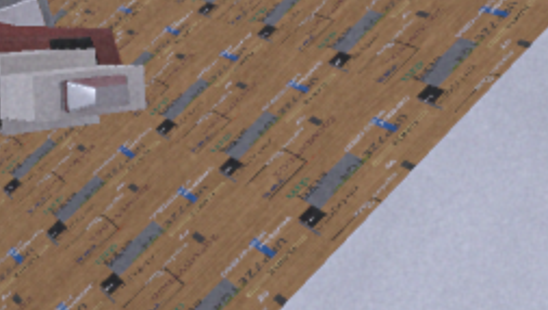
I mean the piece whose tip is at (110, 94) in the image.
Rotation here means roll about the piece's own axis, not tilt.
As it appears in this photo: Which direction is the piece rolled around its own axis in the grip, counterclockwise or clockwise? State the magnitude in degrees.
clockwise, 15°
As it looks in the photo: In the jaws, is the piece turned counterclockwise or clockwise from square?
clockwise
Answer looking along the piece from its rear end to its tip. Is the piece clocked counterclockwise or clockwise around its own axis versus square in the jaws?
counterclockwise
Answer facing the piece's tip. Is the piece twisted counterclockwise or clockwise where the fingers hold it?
clockwise
